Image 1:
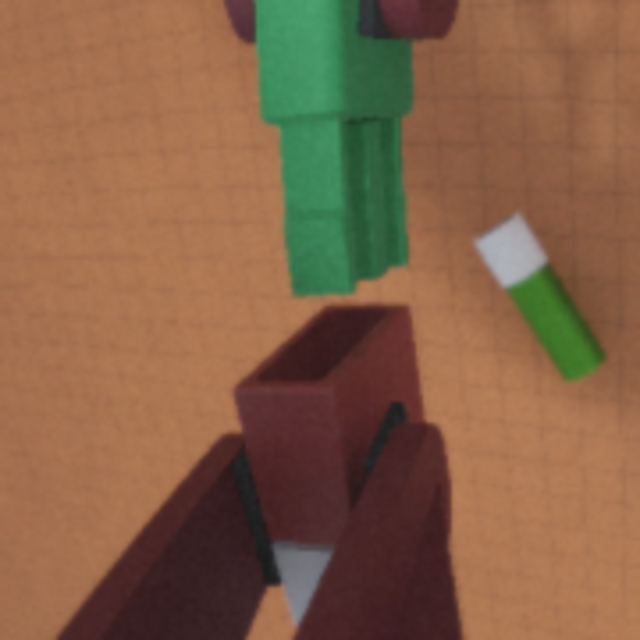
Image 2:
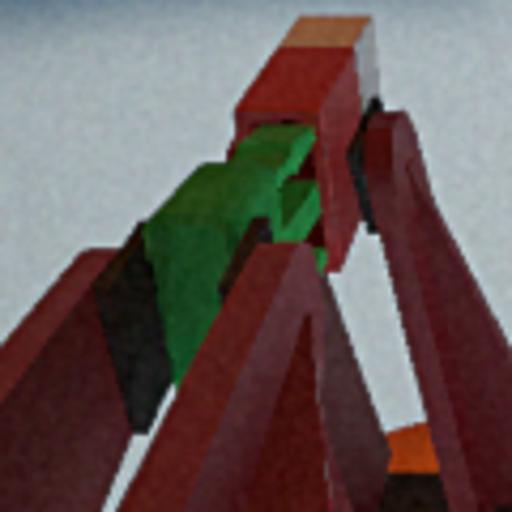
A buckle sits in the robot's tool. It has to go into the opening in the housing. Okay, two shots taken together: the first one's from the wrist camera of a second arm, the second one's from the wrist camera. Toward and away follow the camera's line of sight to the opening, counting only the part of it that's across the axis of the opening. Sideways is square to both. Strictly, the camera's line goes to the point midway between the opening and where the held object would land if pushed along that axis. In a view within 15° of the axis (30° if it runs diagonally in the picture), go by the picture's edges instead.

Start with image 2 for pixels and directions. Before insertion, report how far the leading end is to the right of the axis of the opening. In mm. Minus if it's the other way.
+1
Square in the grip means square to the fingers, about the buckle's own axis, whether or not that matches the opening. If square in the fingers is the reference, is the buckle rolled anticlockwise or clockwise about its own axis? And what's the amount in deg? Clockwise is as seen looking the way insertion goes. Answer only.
0°
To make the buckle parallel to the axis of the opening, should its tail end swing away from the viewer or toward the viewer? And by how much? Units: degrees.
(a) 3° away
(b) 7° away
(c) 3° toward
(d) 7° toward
b
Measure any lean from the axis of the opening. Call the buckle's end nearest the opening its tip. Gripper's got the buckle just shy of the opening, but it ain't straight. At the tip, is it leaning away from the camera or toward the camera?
Away
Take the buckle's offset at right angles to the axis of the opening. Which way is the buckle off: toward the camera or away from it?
Toward the camera, 5 mm.
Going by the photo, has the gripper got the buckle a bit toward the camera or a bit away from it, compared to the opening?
A bit toward the camera, 5 mm.
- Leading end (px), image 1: (354, 279)
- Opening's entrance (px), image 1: (326, 341)
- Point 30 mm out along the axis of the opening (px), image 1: (293, 100)
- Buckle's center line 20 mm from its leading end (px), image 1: (343, 117)
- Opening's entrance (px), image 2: (287, 194)
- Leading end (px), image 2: (293, 195)
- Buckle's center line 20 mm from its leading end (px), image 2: (246, 261)
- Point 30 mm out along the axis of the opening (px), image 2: (224, 322)
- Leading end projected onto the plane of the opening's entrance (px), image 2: (305, 171)
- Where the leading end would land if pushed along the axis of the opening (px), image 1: (361, 330)
